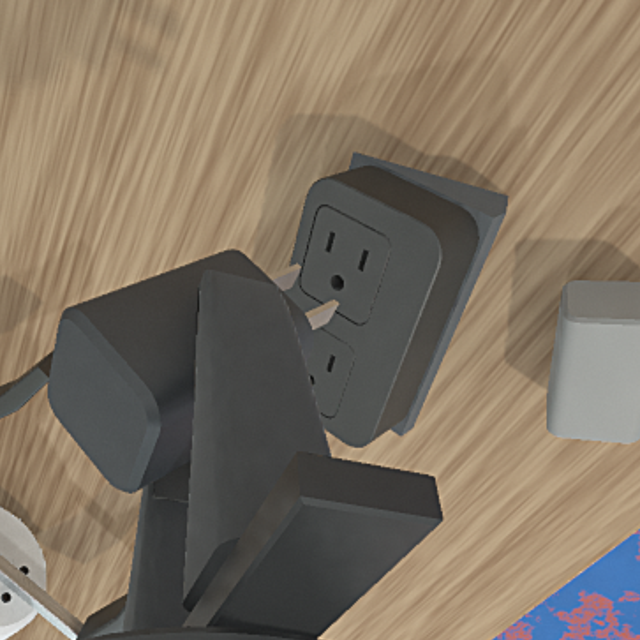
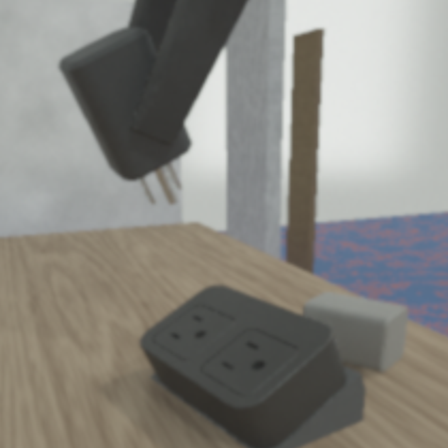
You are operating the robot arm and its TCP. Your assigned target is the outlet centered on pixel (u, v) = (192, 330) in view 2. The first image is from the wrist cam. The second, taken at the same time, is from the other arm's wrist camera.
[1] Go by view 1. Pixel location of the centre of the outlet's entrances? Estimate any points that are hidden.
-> (342, 266)
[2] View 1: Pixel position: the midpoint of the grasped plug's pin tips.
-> (305, 308)
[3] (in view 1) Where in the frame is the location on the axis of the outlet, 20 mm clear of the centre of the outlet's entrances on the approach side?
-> (301, 283)
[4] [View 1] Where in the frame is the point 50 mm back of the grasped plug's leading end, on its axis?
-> (143, 384)
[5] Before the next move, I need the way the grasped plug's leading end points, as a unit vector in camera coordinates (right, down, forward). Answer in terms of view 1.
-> [0.71, -0.40, 0.58]
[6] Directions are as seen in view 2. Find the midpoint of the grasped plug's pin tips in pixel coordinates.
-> (169, 198)
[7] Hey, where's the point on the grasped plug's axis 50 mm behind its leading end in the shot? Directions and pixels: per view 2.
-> (114, 78)
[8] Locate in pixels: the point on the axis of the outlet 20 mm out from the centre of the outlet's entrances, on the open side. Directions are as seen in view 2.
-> (174, 292)
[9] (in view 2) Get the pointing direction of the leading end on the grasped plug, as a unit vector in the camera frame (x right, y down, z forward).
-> [0.36, 0.75, 0.55]
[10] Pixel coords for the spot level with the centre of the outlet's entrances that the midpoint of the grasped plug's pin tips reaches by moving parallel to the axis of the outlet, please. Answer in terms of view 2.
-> (213, 294)
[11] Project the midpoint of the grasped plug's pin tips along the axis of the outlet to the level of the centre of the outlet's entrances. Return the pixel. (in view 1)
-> (414, 257)
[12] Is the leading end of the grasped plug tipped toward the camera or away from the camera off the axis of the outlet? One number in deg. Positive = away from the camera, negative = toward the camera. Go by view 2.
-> 3
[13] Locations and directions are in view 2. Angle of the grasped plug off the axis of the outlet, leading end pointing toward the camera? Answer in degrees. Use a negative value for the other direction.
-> -3
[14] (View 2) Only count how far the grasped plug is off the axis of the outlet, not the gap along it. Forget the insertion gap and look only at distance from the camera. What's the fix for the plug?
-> Move it toward the camera.
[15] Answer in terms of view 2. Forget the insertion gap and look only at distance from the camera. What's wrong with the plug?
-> Too far from the camera.
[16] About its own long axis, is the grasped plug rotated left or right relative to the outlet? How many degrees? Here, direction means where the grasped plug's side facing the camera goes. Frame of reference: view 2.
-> left, 14°
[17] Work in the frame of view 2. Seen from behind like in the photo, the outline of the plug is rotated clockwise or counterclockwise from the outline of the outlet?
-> clockwise
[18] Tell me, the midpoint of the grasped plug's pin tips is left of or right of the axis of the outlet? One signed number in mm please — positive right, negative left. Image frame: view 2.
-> 14.8
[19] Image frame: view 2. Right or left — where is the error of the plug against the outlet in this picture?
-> Right
